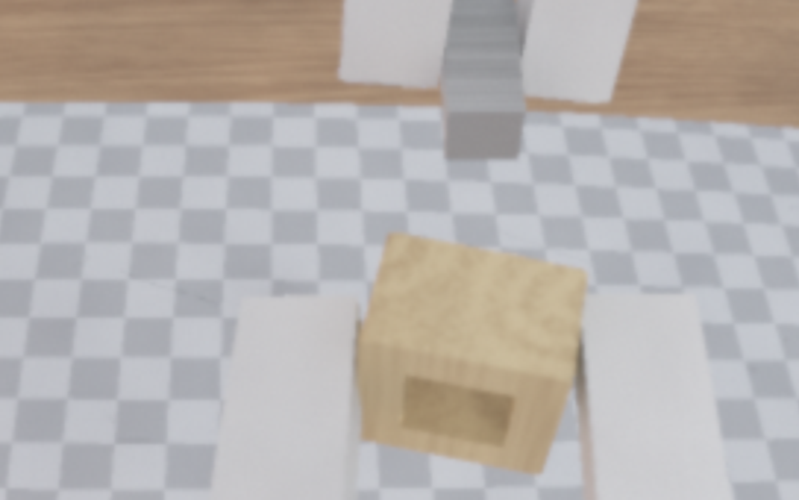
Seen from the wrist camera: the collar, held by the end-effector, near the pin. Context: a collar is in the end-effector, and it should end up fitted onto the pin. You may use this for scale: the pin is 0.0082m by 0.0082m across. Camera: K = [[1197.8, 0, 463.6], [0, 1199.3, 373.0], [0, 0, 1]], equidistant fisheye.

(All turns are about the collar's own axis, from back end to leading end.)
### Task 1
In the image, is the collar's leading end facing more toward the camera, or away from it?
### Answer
away
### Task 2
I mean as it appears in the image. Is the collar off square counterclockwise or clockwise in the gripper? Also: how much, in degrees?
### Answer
clockwise, 6 degrees
